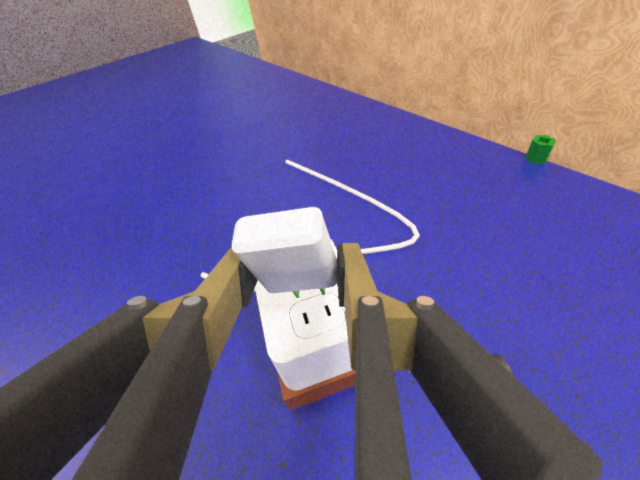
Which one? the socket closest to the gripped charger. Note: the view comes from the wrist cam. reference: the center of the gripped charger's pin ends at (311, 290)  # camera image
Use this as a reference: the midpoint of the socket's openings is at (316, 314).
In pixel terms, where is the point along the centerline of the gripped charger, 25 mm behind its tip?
(297, 266)

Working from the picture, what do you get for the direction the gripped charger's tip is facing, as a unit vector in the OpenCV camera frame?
[0.19, 0.57, 0.80]

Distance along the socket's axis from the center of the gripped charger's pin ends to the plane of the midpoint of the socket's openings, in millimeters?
27.8 mm

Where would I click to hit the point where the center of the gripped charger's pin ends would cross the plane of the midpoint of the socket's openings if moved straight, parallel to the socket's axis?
(318, 319)

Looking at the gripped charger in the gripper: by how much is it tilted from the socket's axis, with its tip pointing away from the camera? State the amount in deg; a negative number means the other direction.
7.7

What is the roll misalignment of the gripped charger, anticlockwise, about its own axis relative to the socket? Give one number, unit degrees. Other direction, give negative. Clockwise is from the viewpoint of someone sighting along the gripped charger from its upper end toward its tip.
-17.9

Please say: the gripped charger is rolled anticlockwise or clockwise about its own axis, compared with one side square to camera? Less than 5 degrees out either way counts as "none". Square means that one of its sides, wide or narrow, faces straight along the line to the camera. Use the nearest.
Clockwise

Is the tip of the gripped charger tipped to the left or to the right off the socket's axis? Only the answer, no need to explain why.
Right

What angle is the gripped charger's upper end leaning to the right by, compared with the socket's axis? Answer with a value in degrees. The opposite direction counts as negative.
-7.2

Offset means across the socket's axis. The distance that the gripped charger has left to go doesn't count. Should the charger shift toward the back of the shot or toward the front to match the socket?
Toward the back

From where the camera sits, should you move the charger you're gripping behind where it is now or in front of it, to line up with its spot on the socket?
Behind

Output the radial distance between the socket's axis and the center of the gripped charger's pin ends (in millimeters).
3.0
